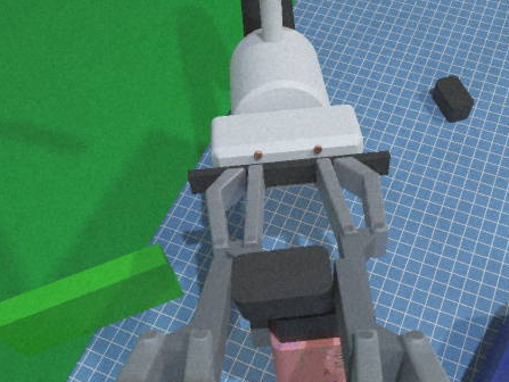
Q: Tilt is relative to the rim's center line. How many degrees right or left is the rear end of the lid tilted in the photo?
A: 4° left.
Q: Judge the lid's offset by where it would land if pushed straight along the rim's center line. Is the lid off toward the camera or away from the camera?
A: toward the camera
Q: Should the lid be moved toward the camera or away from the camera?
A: away from the camera
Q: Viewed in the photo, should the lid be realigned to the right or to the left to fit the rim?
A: Right
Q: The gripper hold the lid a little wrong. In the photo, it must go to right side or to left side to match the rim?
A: Right side
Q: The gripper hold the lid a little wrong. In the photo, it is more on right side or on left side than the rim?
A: Left side
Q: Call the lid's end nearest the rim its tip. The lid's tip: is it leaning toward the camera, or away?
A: away
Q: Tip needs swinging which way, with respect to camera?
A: Toward the camera.
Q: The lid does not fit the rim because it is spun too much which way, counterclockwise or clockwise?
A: clockwise
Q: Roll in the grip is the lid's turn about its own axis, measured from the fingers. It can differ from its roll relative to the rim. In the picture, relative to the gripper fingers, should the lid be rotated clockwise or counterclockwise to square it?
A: It should be rotated clockwise.
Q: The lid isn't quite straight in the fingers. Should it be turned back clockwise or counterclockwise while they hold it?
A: It should be turned back clockwise, 4 degrees.
